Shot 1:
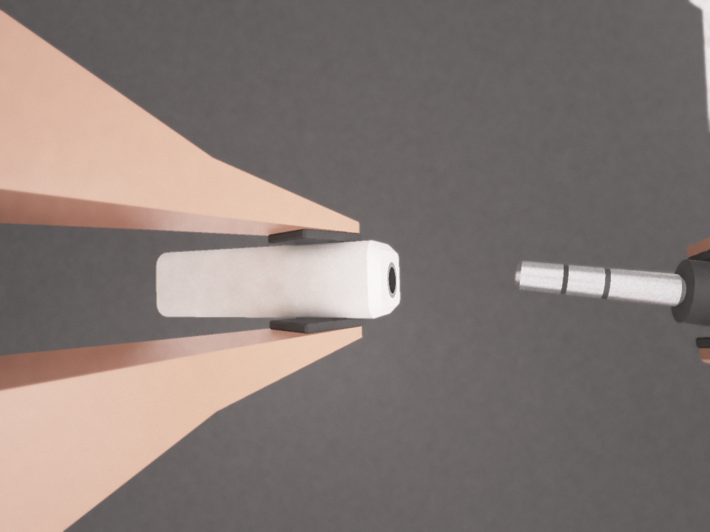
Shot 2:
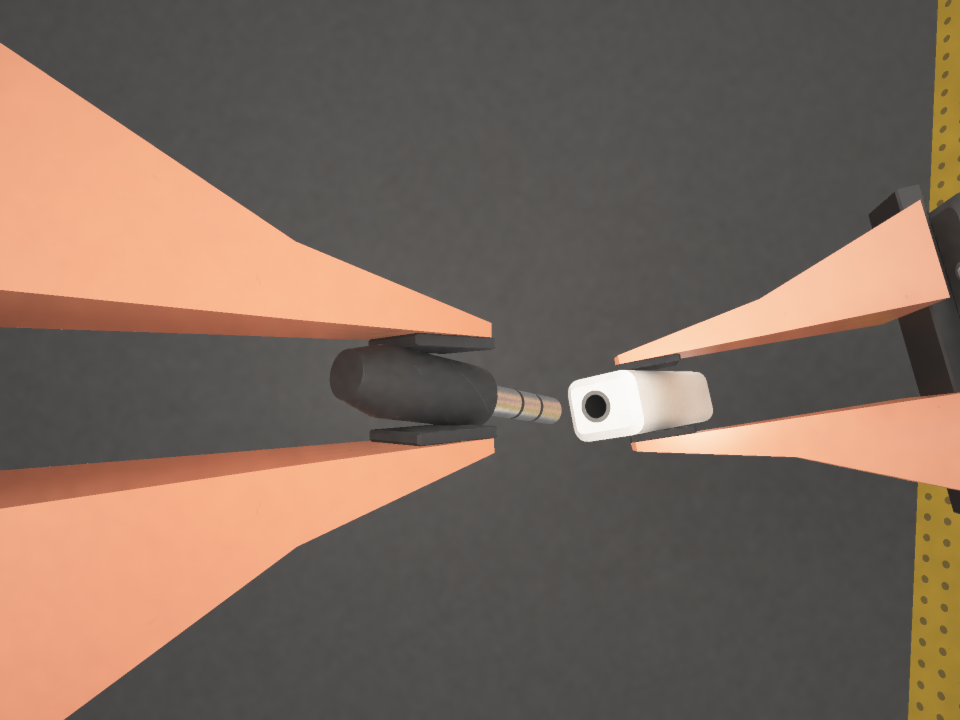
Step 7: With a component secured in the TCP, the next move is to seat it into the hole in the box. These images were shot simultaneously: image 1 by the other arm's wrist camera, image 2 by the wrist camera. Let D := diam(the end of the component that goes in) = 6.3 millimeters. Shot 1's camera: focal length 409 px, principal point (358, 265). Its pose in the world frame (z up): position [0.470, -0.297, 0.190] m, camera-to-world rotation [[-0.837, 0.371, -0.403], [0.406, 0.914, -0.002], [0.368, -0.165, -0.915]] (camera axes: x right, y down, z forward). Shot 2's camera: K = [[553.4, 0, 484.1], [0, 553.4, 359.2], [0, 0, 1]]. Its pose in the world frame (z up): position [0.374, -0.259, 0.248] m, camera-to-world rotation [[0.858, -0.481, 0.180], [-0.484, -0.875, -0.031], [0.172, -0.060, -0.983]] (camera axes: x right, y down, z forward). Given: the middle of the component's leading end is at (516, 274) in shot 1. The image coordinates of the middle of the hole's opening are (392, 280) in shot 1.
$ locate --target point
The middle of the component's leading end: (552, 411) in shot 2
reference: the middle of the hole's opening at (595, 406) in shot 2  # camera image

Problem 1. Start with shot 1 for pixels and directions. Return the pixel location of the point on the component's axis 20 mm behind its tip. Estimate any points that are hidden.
(621, 285)
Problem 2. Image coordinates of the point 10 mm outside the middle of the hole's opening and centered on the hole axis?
(431, 279)
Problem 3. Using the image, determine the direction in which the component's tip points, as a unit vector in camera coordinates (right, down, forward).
[-0.92, -0.10, 0.37]
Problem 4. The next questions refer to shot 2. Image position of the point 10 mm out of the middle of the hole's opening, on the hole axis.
(578, 407)
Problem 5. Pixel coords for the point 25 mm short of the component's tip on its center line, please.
(488, 399)
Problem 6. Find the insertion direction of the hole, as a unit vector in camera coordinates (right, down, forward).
[0.63, 0.03, 0.78]
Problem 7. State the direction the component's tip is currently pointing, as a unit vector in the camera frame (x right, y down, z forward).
[0.61, 0.17, 0.77]
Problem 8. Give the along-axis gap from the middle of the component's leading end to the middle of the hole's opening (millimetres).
29.2
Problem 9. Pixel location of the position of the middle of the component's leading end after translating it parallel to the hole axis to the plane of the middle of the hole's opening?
(607, 406)
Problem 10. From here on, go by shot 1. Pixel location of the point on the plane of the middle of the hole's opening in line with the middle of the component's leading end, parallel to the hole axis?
(388, 278)
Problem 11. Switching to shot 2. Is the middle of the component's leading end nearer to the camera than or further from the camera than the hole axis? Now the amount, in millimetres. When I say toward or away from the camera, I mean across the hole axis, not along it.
3.6 mm nearer
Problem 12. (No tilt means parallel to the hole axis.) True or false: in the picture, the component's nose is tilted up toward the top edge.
False
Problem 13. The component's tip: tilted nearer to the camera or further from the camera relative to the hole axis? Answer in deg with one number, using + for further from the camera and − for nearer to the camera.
1.3
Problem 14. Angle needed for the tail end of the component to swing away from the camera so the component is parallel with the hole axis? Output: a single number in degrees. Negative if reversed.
1.3
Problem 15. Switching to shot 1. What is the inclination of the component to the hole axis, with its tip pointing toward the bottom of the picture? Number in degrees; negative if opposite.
-7.8
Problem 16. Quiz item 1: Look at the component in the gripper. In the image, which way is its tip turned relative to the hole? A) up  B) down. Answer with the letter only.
A
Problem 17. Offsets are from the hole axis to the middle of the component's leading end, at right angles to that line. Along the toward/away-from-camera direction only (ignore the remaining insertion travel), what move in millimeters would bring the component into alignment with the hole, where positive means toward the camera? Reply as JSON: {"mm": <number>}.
{"mm": -3.6}
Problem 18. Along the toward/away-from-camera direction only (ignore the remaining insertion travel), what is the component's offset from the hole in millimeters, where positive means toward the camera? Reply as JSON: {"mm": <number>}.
{"mm": 3.6}
